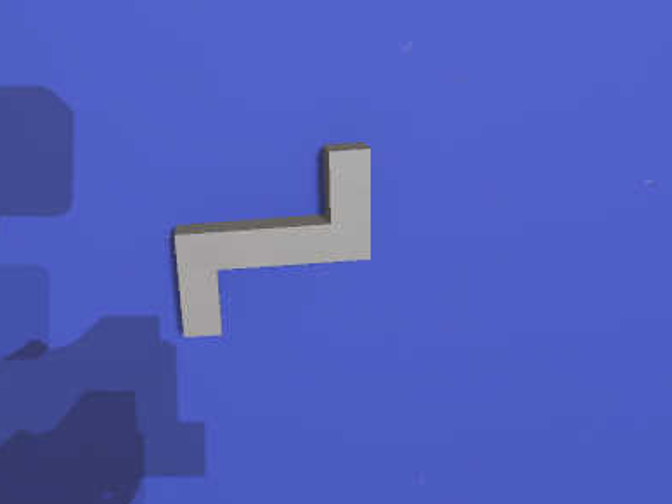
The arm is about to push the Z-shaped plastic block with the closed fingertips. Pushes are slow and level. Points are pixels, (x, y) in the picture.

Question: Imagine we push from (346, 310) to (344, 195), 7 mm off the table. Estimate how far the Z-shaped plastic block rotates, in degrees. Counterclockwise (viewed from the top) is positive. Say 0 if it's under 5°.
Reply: 38
